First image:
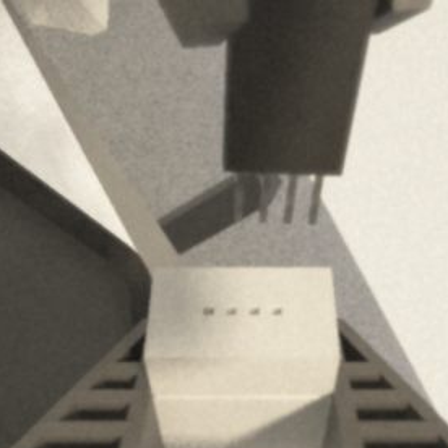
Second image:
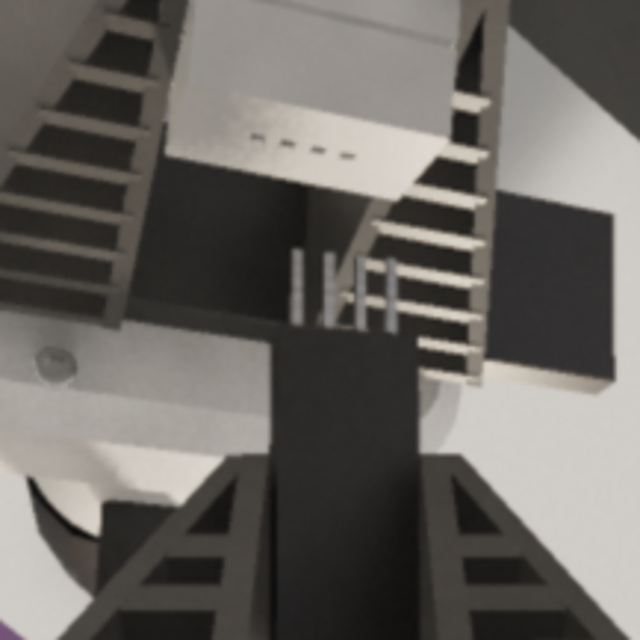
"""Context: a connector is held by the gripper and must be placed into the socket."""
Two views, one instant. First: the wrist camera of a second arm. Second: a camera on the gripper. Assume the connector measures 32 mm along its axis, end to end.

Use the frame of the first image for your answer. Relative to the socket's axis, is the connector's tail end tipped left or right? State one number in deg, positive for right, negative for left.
+3
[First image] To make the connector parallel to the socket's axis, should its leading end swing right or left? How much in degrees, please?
right, 3°
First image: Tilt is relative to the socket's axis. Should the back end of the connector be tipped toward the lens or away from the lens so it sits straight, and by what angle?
Toward the lens, 5°
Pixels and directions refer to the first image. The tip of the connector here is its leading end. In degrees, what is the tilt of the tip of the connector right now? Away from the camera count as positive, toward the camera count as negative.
-5°
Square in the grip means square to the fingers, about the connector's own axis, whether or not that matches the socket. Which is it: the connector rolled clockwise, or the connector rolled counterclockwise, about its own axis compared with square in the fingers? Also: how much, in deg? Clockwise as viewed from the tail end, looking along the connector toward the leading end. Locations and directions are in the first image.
clockwise, 15°
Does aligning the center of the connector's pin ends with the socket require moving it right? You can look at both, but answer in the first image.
no
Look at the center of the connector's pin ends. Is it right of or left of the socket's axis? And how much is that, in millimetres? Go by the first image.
right, 3.3 mm
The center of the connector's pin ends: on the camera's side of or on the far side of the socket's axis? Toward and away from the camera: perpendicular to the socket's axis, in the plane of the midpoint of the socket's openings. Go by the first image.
far side
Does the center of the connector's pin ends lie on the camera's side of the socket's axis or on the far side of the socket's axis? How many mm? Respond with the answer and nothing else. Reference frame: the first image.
far side, 3.6 mm
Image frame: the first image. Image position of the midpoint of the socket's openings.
x=242, y=310
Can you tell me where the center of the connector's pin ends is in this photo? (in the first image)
x=274, y=221
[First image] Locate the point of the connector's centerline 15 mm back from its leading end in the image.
x=291, y=75
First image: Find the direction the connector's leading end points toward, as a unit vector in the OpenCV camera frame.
[-0.06, 0.62, 0.78]
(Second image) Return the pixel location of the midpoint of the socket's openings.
x=302, y=147
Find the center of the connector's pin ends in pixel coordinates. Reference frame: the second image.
x=344, y=256
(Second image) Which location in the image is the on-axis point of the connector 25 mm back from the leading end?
x=344, y=569
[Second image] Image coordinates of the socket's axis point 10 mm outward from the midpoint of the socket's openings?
x=291, y=266
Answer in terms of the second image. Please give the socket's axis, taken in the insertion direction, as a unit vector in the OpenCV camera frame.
[0.08, -0.99, 0.09]
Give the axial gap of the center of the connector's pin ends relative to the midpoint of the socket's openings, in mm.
9.8 mm
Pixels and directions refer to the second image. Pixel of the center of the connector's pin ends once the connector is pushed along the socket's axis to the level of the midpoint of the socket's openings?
x=354, y=137
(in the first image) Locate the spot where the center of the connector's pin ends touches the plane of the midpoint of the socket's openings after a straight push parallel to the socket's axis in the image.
x=272, y=286
